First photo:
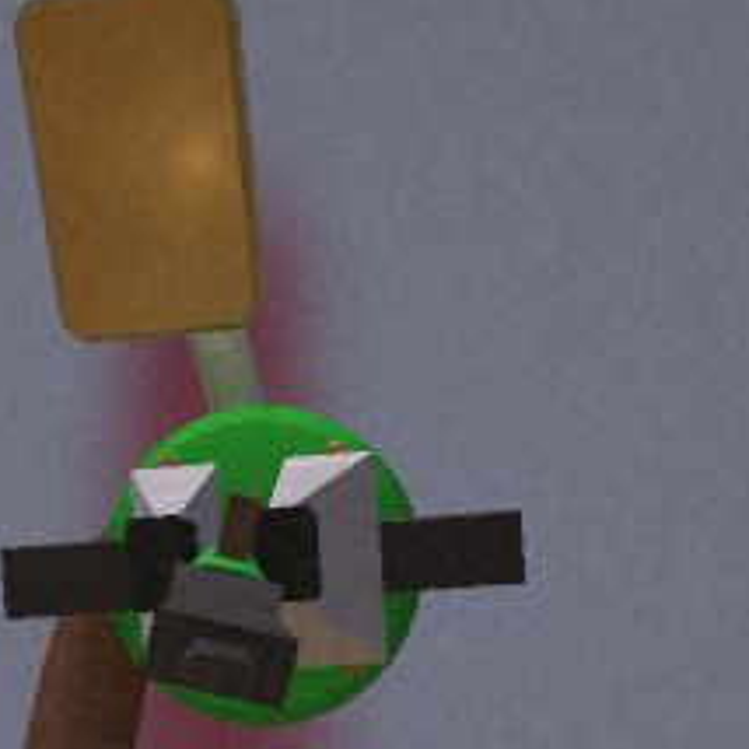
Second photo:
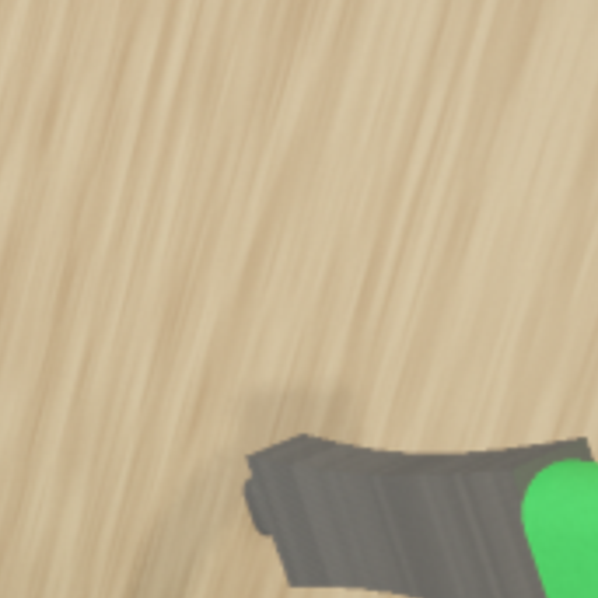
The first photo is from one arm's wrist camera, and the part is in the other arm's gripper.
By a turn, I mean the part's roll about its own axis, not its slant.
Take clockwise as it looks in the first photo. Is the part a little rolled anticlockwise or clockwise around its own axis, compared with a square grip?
clockwise
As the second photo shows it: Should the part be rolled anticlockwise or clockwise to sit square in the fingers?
clockwise
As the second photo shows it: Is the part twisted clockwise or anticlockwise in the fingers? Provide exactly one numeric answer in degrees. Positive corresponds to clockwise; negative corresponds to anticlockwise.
-18
